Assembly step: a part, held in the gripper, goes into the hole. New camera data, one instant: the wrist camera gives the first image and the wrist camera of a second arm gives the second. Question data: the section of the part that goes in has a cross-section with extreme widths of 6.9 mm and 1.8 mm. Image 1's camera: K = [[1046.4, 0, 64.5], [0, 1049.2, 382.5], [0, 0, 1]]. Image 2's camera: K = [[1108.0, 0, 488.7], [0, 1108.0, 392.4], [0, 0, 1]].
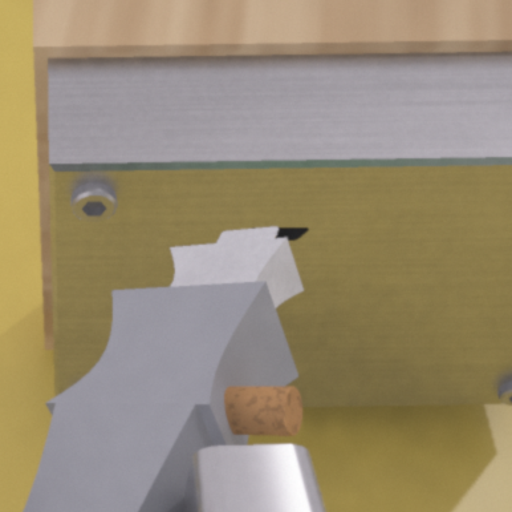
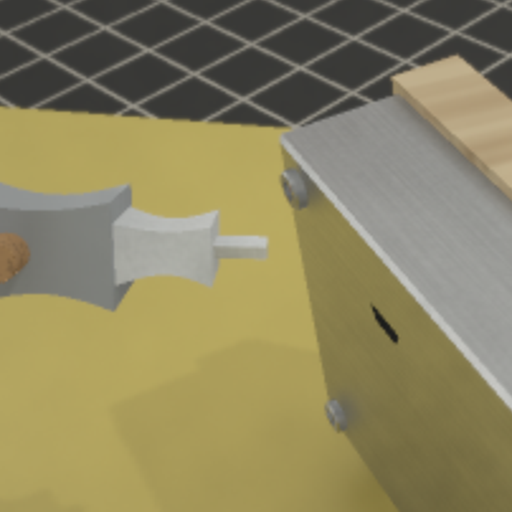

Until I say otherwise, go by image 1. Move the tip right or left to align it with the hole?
Right
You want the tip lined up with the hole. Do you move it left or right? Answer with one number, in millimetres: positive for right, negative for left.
3.1
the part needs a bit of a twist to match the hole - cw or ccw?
cw
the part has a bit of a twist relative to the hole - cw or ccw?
ccw
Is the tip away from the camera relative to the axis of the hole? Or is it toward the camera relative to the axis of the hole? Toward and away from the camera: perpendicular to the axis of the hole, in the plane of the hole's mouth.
Toward
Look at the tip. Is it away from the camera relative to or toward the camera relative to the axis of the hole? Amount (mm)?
14.8 mm toward
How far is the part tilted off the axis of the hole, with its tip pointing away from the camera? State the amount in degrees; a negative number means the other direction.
15.7
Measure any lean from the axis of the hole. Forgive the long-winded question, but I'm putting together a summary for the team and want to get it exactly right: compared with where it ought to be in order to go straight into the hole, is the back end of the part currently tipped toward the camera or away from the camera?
Toward
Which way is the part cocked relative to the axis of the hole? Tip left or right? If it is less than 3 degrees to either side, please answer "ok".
Right
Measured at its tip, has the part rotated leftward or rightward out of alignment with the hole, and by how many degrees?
Rightward, 21.3°
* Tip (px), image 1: (252, 235)
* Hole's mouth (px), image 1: (277, 234)
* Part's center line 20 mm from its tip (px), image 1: (195, 351)
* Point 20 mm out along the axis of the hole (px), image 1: (298, 362)
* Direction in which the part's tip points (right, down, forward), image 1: [0.40, -0.68, 0.61]
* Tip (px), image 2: (267, 248)
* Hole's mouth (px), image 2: (385, 325)
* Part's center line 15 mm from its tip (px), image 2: (140, 245)
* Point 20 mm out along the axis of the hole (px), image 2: (244, 385)
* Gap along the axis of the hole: 11.5 mm
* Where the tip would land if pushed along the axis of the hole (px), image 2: (350, 216)
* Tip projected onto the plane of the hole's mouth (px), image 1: (241, 161)
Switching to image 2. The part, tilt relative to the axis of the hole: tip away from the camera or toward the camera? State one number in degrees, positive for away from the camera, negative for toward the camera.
-12.9
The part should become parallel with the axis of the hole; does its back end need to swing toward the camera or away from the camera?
Toward
